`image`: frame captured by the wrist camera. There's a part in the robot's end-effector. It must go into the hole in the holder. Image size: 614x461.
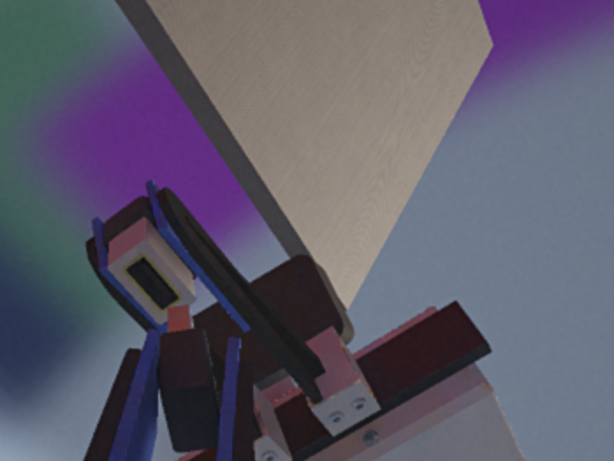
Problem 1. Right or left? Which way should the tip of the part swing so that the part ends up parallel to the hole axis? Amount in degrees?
Left, 1°

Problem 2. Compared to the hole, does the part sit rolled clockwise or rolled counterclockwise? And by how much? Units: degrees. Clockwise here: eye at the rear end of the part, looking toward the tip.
Clockwise, 27°

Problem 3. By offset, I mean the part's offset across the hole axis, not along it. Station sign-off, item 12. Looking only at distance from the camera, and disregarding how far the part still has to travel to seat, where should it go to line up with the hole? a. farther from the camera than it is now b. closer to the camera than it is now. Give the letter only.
b

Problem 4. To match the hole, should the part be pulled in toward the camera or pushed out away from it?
Pulled in

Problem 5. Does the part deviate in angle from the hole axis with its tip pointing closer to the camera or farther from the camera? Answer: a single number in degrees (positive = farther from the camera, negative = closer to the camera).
2

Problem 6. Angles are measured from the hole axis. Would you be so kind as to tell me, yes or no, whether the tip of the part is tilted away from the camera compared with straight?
Yes

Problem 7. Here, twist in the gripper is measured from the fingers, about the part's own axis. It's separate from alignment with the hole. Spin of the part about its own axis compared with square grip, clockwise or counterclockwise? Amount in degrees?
Counterclockwise, 13°

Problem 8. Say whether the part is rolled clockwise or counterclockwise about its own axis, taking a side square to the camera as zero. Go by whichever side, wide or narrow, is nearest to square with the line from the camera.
Counterclockwise

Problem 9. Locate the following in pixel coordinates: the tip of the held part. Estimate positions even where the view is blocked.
(183, 331)

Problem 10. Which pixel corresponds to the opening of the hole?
(153, 284)

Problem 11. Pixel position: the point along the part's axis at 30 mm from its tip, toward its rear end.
(191, 416)

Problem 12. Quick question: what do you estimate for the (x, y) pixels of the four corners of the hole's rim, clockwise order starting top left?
(124, 269), (143, 255), (180, 298), (161, 310)

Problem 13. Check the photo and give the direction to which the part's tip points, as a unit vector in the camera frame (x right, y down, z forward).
[-0.17, -0.55, 0.82]

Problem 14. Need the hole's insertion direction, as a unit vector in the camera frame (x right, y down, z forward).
[-0.18, -0.58, 0.80]

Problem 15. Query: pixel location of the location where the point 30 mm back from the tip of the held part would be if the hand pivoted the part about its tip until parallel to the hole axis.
(194, 421)

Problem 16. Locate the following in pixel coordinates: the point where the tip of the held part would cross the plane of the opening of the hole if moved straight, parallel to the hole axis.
(178, 290)
